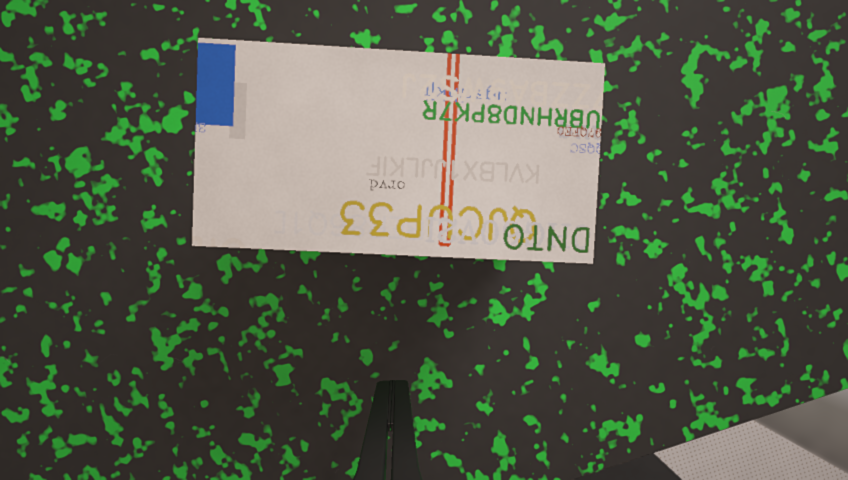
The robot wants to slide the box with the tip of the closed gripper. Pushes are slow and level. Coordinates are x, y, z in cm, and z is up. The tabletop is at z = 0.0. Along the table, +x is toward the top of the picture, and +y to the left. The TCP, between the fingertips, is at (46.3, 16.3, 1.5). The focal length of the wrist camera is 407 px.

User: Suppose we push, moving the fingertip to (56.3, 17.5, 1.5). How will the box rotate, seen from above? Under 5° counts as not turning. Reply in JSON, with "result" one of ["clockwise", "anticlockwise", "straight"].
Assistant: {"result": "clockwise"}

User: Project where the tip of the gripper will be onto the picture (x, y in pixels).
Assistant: (364, 164)

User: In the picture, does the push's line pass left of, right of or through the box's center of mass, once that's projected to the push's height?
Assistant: Left of it

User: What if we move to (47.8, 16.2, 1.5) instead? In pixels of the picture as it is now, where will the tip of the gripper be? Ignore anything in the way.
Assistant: (393, 351)

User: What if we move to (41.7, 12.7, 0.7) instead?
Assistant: (467, 470)

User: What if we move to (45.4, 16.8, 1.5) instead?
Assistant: (381, 403)

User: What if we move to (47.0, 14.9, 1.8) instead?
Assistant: (424, 370)
